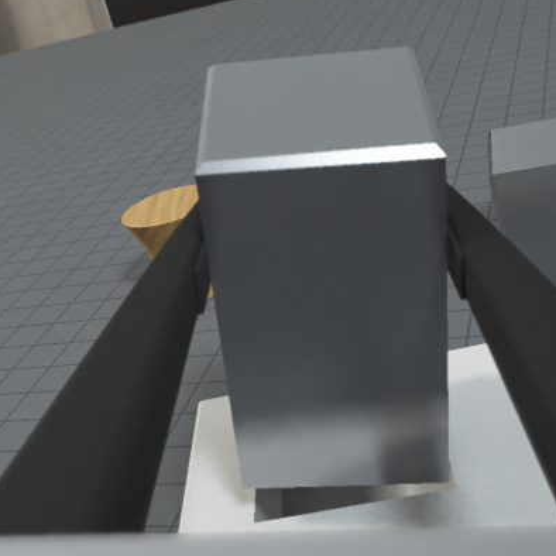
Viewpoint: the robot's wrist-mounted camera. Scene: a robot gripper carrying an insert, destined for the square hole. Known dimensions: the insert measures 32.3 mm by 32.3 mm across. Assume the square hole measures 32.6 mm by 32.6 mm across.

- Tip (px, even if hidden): (338, 415)
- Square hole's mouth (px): (347, 445)
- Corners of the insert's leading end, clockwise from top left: (253, 359), (415, 352), (440, 482), (251, 487)
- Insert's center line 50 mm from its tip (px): (318, 171)
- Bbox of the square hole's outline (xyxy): [253, 377, 456, 523]
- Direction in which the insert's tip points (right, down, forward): [0.14, 0.87, 0.48]
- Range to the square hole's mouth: 18.3 cm
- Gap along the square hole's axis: 6 mm
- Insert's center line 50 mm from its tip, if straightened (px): (262, 150)
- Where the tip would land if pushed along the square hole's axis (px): (347, 444)

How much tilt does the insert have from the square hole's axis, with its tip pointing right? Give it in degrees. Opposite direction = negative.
-8

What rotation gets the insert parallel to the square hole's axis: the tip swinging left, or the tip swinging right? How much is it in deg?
Right, 8°

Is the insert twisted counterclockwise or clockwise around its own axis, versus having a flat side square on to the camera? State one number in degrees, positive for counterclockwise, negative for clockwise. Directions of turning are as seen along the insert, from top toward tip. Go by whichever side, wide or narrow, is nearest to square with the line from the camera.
0

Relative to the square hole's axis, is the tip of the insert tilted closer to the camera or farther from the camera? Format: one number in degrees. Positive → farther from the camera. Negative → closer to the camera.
14

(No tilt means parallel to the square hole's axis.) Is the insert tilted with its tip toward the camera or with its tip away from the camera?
It's tilted 14° with its tip away from the camera.
